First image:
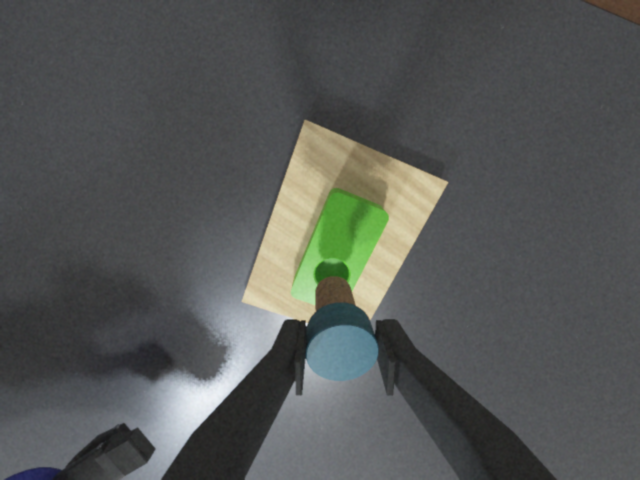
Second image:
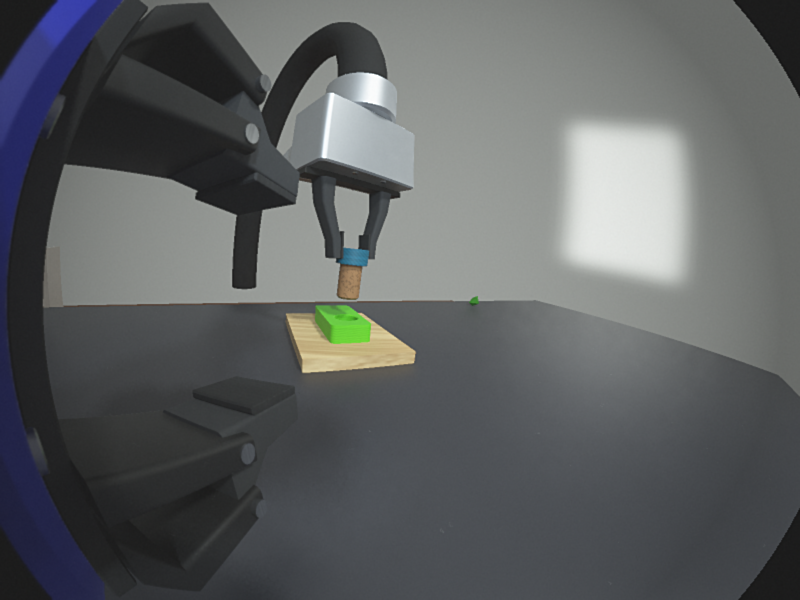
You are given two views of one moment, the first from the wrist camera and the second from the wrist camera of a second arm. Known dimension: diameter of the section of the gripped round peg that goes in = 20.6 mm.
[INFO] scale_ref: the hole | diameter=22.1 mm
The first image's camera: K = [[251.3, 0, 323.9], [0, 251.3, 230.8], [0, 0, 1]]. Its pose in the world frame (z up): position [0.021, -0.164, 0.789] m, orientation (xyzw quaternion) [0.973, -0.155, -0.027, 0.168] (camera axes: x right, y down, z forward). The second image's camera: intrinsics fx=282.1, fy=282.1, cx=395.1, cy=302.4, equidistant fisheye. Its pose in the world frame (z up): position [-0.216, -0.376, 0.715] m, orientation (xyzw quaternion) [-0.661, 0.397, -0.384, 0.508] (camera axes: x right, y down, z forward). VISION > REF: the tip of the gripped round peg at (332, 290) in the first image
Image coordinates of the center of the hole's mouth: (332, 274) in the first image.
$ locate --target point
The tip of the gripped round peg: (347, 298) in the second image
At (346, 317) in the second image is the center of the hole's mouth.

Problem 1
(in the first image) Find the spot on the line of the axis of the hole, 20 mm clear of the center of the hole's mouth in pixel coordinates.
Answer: (333, 292)
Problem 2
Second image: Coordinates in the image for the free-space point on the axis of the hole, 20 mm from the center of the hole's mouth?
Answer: (347, 296)
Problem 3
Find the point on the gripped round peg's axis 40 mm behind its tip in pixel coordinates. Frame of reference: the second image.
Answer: (352, 254)
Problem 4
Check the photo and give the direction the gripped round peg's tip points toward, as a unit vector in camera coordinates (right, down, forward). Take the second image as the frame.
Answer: [-0.14, 0.98, 0.15]
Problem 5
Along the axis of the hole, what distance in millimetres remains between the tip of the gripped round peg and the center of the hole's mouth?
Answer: 18.0 mm
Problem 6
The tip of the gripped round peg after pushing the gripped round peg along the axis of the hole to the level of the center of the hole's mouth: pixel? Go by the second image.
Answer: (346, 317)
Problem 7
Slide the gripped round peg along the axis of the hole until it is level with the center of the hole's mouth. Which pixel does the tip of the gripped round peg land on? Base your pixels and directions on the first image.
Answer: (332, 274)
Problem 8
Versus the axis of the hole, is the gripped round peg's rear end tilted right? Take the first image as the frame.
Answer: Yes
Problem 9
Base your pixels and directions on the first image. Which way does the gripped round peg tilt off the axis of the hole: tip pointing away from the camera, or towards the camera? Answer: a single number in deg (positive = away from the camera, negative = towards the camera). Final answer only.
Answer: 0
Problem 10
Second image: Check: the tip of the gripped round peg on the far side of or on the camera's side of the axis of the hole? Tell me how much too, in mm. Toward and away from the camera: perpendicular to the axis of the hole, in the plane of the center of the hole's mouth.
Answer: 0.0 mm
